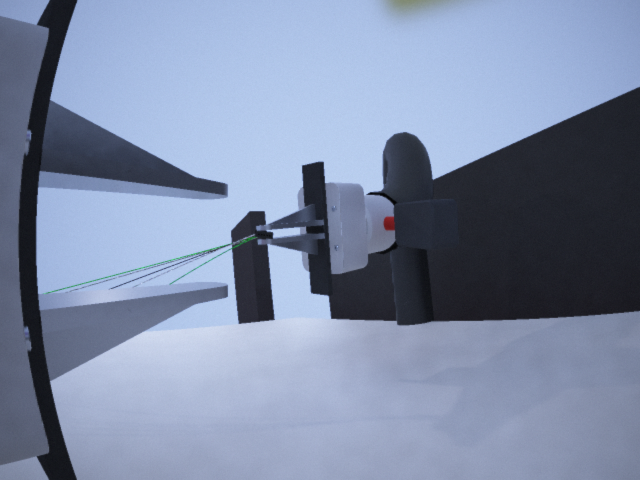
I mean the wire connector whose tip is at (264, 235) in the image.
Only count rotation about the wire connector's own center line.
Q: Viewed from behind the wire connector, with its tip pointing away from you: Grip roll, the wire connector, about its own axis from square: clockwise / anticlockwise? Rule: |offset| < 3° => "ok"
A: Anticlockwise
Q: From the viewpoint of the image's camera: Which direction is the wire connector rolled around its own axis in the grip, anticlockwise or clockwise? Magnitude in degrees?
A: 12° clockwise
